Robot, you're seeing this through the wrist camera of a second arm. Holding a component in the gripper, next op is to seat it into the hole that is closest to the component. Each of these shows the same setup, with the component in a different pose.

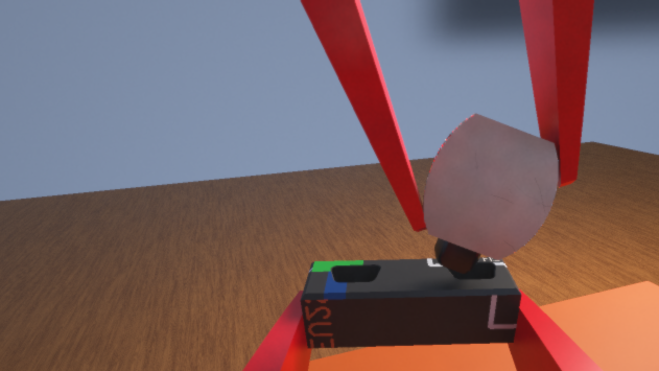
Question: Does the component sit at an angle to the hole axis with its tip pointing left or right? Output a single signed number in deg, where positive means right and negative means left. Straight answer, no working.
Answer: -18

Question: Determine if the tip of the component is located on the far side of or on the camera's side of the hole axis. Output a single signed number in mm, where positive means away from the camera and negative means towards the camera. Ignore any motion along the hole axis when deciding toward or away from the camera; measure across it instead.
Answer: -6.4

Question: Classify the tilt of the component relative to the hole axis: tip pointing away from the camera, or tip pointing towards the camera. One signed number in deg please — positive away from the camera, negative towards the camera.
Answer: -9

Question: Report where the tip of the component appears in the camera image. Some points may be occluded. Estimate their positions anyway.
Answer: (452, 265)

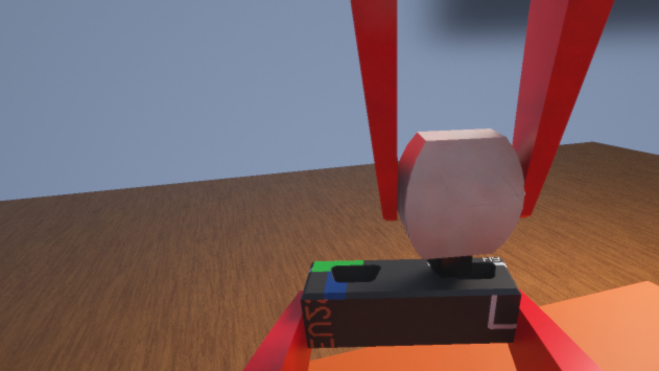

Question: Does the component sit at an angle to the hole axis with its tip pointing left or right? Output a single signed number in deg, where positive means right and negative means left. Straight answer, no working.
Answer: 0

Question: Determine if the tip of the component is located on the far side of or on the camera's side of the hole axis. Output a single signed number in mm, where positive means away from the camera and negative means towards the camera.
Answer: -1.9

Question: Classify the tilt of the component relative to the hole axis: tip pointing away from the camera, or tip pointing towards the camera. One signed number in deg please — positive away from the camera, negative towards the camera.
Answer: 0

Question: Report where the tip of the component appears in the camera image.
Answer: (451, 271)

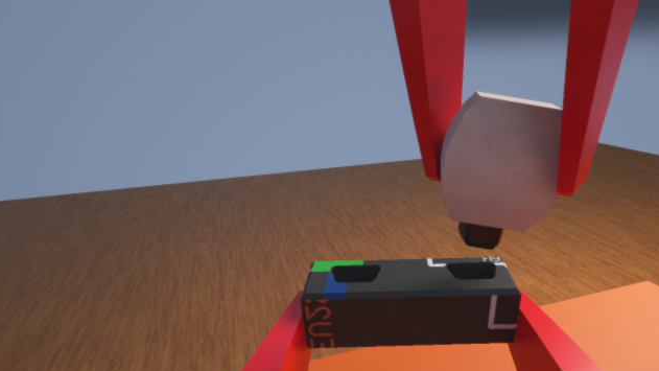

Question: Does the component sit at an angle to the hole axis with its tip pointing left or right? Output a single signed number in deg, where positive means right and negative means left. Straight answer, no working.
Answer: -9

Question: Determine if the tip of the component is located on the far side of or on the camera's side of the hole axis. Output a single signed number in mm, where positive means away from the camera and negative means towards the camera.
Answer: 2.9

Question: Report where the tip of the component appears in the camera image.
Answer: (478, 243)

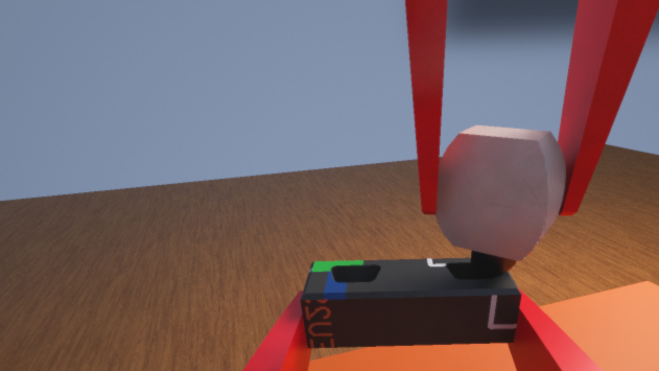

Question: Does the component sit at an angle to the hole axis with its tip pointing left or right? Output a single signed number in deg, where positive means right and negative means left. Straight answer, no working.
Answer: 1

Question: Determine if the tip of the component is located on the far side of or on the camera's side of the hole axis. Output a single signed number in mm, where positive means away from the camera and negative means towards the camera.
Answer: 1.3

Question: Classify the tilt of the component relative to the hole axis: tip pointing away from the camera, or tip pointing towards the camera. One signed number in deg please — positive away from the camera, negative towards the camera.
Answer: 1

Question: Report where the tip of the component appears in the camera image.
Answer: (490, 268)

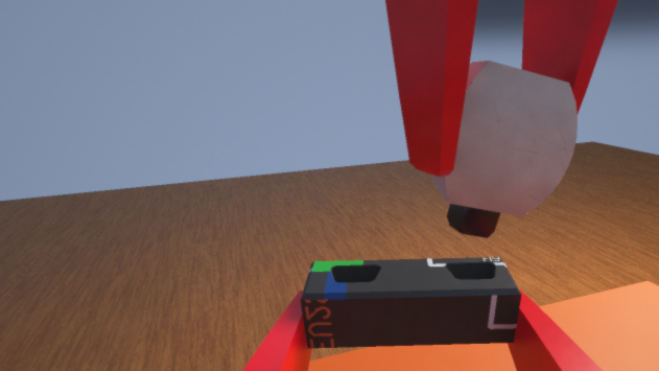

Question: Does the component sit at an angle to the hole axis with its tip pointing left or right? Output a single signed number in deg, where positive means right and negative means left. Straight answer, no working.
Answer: -12

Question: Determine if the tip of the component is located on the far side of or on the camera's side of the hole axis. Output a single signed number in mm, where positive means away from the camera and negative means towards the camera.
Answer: -7.2

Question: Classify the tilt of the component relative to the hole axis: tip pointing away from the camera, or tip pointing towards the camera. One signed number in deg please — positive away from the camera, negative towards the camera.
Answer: -9

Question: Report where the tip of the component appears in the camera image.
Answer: (470, 231)

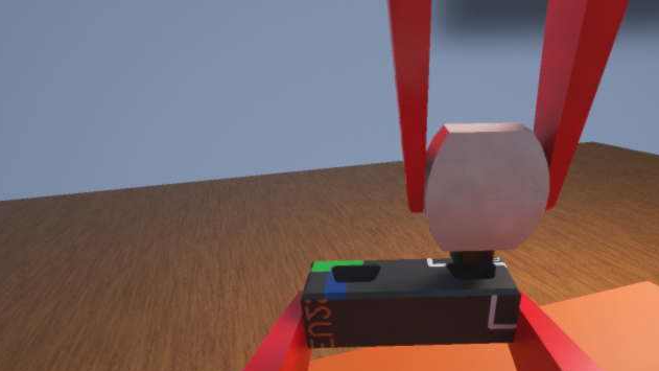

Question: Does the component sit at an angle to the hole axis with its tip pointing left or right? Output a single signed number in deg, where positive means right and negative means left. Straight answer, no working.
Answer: 0

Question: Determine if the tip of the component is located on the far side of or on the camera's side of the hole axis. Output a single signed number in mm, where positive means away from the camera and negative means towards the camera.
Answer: 0.0

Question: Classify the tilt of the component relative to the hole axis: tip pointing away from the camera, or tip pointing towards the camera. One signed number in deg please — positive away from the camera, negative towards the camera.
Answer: 0

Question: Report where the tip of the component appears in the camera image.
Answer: (472, 265)

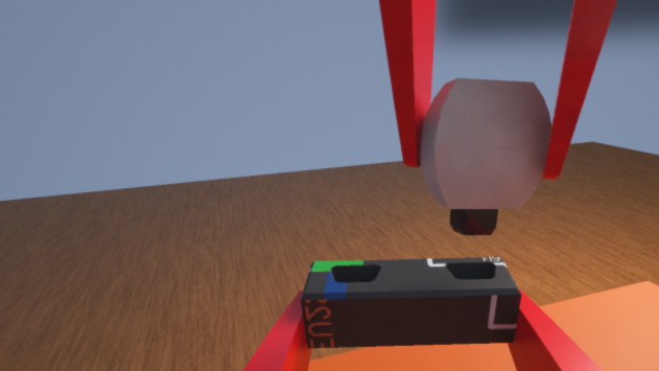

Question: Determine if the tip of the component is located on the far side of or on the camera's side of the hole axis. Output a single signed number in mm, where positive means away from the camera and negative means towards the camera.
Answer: 1.6

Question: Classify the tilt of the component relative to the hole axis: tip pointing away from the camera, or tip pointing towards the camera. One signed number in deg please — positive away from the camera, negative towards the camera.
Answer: -12

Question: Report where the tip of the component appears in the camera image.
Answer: (474, 232)
